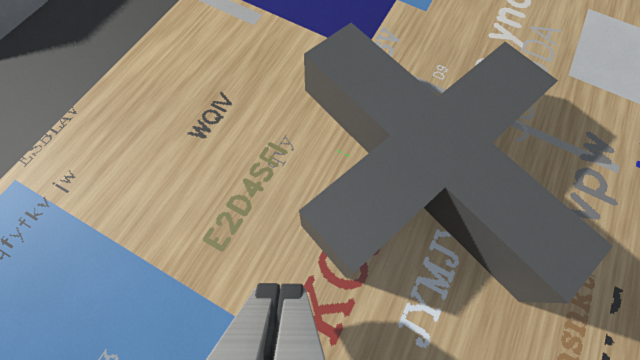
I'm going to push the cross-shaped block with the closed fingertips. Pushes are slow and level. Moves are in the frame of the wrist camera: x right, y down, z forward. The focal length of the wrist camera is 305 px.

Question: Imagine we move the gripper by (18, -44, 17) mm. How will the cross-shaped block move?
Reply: It slides, and turns clockwise by about 15° (seen from above).

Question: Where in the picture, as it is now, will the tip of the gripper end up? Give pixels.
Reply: (332, 164)

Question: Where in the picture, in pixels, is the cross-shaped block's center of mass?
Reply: (429, 153)

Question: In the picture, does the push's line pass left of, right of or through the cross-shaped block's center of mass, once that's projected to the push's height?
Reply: Left of it

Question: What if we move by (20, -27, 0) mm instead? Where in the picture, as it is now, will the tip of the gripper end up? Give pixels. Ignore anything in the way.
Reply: (342, 212)

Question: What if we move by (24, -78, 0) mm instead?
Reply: (352, 58)

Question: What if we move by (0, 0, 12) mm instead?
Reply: (285, 282)

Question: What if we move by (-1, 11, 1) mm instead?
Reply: (279, 326)

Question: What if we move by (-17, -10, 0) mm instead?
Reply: (228, 266)
